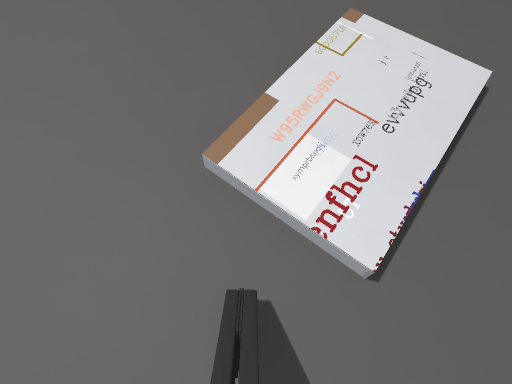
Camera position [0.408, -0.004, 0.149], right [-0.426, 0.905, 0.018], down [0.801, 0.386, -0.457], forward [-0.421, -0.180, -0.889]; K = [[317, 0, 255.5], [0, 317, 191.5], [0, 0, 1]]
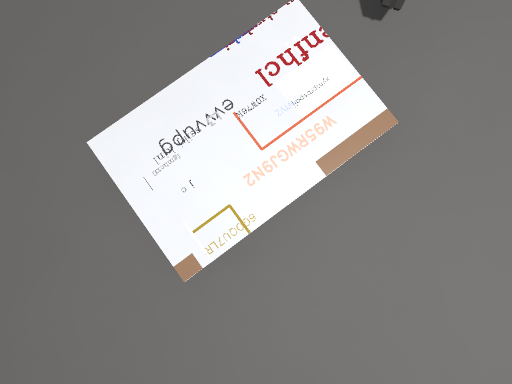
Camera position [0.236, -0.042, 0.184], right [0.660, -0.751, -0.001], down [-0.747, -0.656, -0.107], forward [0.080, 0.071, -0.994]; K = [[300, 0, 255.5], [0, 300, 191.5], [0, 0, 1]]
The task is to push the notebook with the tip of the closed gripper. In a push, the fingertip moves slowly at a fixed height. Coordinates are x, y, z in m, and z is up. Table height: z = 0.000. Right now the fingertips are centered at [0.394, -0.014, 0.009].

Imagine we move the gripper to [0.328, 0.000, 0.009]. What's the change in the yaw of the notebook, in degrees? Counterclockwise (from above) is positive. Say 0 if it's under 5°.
0

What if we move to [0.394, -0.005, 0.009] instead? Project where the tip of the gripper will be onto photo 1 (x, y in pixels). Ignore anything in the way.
[261, 317]

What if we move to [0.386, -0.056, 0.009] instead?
[165, 249]
